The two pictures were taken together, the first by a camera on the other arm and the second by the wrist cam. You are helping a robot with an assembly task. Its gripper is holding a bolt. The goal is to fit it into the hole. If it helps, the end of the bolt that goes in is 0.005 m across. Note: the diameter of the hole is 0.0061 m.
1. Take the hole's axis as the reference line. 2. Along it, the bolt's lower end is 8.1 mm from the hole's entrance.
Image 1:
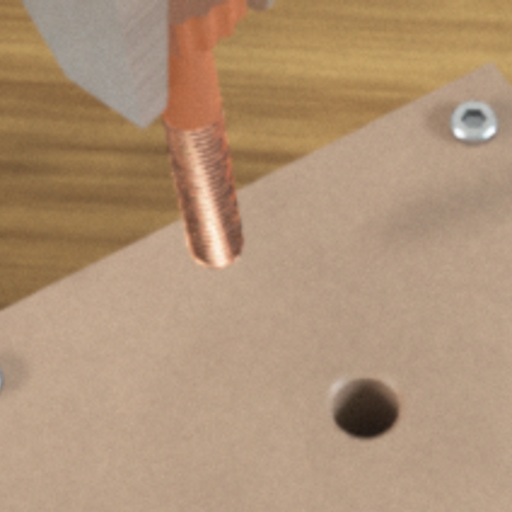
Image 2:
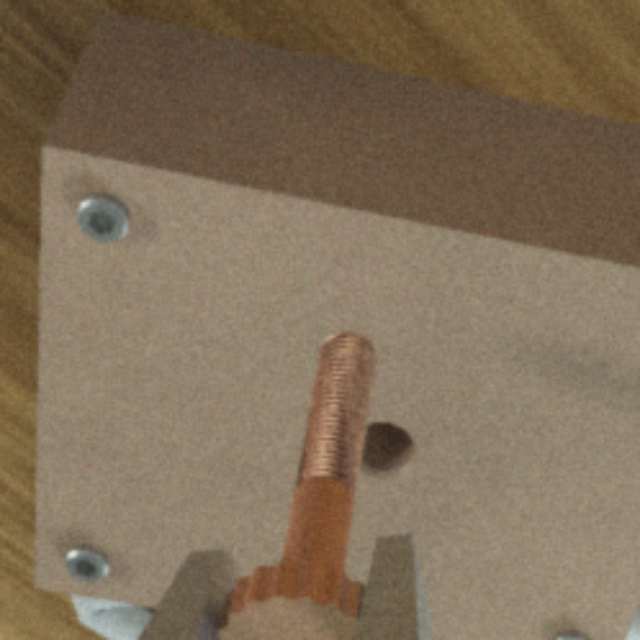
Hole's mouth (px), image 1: [365, 404]
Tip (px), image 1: [216, 245]
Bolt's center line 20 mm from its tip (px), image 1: [191, 107]
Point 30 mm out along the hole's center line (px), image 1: [347, 213]
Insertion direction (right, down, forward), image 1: [-0.04, 0.41, 0.91]
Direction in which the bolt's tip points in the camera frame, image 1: [-0.04, 0.41, 0.91]
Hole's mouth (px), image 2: [383, 450]
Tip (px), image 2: [349, 353]
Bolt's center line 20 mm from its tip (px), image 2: [324, 499]
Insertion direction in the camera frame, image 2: [0.03, -0.73, 0.69]
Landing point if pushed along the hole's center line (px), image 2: [357, 301]
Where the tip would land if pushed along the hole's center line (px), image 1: [225, 295]
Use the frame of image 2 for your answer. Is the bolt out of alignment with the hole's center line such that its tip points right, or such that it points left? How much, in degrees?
0.0°
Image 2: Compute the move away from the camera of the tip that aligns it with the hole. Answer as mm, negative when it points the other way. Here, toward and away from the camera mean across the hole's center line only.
16.5
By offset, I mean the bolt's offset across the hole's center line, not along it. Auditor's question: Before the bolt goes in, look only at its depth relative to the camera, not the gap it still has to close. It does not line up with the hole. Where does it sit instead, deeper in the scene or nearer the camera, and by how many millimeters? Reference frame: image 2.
Nearer the camera, 16.5 mm
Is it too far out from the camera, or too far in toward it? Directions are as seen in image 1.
Too far out from the camera, 13.0 mm.
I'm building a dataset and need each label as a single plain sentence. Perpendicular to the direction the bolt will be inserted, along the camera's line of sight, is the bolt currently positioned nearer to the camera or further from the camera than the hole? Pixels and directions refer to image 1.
It is positioned further from the camera.
